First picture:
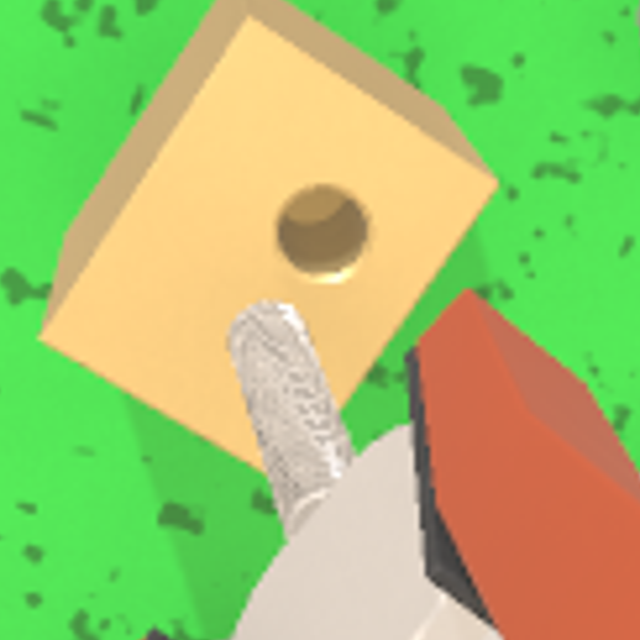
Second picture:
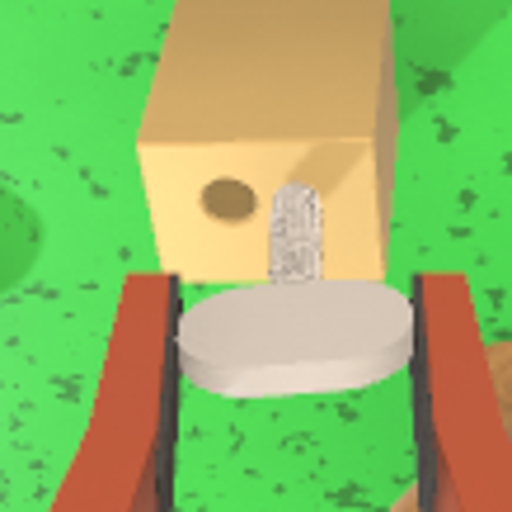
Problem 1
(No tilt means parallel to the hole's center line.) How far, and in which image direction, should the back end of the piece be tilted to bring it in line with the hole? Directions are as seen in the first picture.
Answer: 5° to the left

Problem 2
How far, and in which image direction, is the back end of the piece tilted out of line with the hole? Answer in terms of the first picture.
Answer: 5° to the right

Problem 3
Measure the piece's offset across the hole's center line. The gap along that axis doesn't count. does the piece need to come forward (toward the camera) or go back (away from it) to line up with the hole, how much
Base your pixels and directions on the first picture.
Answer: forward, 6 mm

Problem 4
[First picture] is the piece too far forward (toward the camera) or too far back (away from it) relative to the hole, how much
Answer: too far back, 6 mm

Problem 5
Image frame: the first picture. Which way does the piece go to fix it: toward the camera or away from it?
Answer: Toward the camera, 6 mm.

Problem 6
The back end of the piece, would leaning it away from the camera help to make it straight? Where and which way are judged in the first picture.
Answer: No

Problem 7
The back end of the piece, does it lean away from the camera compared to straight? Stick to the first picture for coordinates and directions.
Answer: Yes

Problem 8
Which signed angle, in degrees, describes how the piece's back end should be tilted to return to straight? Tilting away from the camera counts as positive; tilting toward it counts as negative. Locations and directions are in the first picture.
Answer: -15°

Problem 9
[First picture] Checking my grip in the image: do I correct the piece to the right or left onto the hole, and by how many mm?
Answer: Right, 6 mm

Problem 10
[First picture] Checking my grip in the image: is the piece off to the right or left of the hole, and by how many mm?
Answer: Left, 6 mm

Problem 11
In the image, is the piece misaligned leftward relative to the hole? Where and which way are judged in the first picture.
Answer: Yes
